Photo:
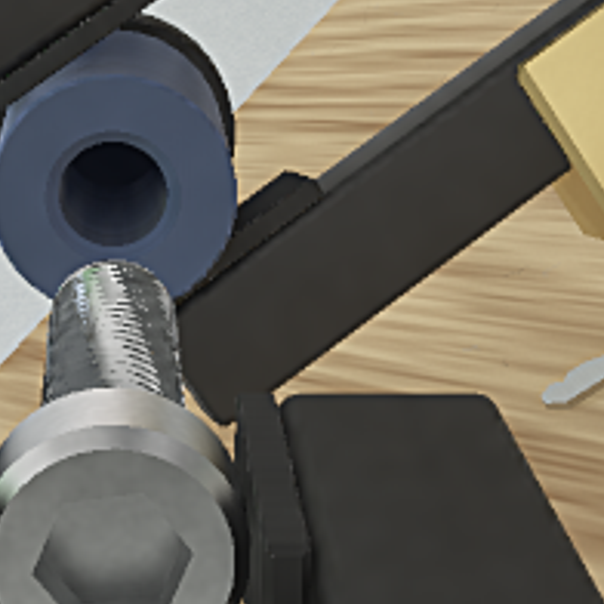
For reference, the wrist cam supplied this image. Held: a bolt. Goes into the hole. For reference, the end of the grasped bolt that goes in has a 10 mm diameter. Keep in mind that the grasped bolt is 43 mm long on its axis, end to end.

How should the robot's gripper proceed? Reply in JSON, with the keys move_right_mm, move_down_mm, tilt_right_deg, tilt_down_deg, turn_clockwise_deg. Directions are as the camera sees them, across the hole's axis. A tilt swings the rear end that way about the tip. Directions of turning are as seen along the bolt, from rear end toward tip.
{"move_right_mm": 0.0, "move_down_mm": 0.0, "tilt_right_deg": 0, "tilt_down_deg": 0, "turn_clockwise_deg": 0}

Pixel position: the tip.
(112, 318)

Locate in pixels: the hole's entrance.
(113, 197)

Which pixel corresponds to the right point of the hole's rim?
(167, 197)

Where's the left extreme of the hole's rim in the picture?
(58, 197)

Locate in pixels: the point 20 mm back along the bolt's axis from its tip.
(112, 411)

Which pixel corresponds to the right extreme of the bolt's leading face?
(174, 318)

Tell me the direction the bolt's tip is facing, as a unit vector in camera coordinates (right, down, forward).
[-0.01, -0.23, 0.97]

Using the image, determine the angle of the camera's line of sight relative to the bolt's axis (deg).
18

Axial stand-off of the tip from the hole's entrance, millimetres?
Can't tell exactly from nearly end-on: roughly 23 to 42 mm. A side view would help.

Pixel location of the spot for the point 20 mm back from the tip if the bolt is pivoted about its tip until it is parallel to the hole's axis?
(112, 411)

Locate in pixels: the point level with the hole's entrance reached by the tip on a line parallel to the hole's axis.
(113, 197)
